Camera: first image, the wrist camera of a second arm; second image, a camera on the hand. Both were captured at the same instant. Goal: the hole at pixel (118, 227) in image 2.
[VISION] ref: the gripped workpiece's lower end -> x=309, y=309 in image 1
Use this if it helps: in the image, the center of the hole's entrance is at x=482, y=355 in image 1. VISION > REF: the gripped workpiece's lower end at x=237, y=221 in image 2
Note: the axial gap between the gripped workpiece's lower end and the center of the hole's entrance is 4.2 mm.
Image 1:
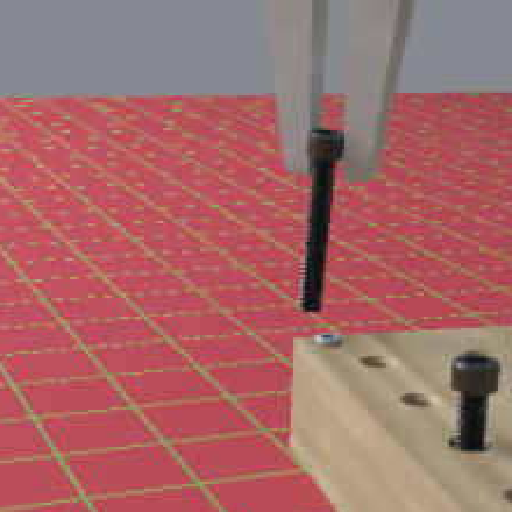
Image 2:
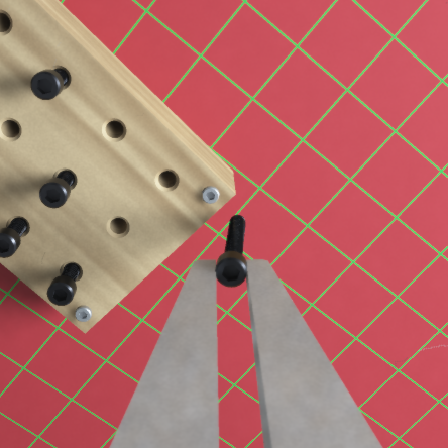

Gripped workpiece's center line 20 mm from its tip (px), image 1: x=319, y=216
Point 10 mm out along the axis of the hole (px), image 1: x=486, y=306
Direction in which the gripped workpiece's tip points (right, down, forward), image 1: [-0.10, 0.93, 0.34]
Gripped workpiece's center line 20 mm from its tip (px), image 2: x=234, y=246
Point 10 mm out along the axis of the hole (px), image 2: x=112, y=240
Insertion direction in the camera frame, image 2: [-0.01, -0.28, 0.96]
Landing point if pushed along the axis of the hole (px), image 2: x=237, y=216
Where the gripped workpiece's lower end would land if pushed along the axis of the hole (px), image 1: x=309, y=328

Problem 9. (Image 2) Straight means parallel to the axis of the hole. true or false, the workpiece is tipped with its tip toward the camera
false

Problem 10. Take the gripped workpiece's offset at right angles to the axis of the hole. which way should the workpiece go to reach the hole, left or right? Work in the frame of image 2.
left

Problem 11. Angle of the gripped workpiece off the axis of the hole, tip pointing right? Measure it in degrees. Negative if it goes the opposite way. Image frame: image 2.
+5

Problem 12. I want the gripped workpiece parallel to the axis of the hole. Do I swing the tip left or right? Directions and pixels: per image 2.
Left

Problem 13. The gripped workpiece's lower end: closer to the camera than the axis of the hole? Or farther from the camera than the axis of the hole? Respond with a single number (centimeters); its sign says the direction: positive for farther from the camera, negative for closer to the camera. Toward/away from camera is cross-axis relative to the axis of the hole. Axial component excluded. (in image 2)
-0.88
